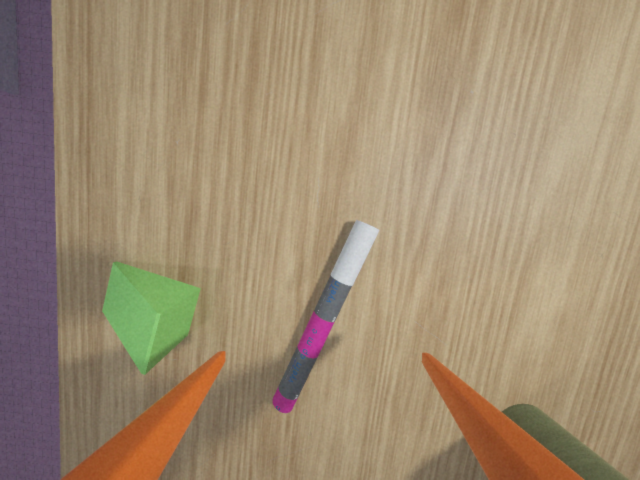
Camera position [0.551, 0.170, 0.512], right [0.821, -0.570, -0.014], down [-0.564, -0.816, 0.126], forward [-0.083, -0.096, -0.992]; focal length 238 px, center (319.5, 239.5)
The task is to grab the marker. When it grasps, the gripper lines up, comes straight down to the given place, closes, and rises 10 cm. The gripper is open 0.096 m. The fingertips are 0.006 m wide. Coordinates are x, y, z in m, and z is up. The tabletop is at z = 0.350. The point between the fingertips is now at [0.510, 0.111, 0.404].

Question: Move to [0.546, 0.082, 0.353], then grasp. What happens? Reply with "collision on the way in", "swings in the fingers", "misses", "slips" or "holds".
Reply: collision on the way in

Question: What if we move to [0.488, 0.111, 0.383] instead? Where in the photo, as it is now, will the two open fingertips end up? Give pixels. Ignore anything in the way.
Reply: [210, 353] and [374, 354]

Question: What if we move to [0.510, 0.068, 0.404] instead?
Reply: [276, 420] and [467, 423]

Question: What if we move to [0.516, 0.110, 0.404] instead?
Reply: [236, 351] and [433, 353]
